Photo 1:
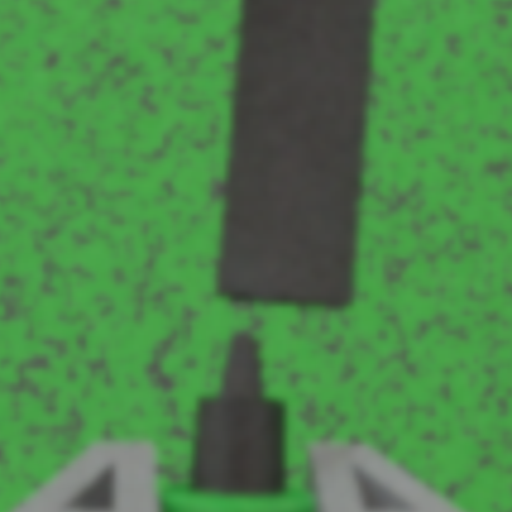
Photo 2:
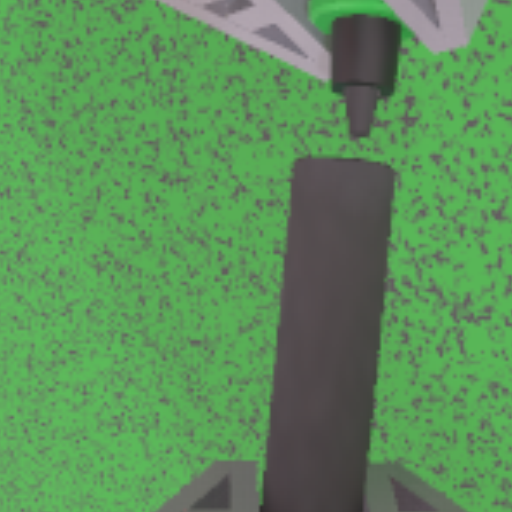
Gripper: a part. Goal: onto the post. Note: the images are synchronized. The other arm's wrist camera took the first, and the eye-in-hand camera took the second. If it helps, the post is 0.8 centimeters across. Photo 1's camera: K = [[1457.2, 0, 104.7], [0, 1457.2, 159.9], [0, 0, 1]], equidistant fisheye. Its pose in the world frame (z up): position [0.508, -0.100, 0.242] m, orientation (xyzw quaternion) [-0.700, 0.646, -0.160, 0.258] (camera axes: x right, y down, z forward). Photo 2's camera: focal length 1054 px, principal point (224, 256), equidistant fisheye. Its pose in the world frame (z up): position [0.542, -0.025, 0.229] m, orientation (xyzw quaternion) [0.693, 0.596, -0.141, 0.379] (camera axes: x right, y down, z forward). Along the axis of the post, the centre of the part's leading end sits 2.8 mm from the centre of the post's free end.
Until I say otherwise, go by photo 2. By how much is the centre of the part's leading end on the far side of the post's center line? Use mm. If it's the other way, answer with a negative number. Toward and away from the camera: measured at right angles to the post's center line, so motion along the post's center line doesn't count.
3
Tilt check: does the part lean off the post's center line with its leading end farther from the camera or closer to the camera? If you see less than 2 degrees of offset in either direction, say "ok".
closer
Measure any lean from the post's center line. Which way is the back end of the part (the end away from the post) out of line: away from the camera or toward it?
Away from the camera
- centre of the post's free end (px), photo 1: (244, 336)
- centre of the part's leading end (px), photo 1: (283, 303)
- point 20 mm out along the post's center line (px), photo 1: (254, 89)
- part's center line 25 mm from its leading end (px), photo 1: (307, 5)
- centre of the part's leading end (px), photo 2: (344, 163)
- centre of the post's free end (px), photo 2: (359, 134)
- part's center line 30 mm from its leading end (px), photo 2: (319, 430)
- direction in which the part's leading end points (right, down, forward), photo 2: [0.09, -1.00, 0.03]
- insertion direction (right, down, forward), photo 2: [0.09, -0.99, 0.10]
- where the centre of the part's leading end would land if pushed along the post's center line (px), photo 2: (346, 139)
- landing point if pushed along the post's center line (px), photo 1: (282, 337)
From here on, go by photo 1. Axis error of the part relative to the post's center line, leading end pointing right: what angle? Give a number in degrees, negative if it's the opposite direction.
-3
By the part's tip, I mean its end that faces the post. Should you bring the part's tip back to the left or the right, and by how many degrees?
The right, 3°
